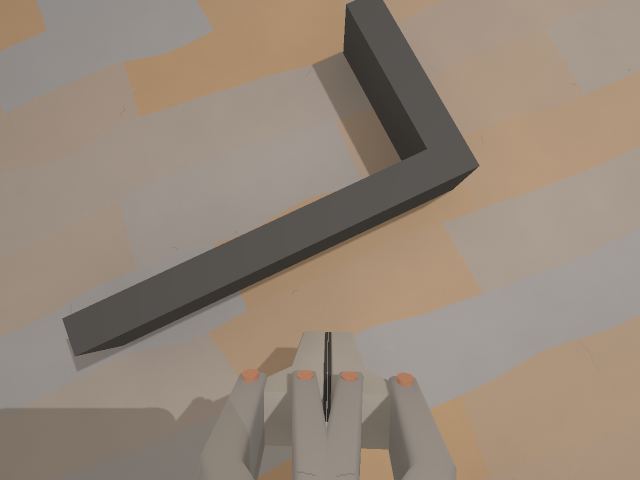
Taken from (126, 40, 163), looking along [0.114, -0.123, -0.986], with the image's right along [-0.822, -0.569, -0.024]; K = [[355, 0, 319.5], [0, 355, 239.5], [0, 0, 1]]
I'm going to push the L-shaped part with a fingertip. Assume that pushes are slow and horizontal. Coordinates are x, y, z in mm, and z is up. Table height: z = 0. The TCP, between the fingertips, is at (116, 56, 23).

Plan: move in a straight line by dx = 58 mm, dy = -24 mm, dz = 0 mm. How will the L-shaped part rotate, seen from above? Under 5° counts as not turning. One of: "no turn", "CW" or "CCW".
CW

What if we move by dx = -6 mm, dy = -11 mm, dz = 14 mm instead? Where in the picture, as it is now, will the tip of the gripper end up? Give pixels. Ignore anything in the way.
(361, 341)

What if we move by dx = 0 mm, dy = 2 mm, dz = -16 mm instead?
(325, 349)
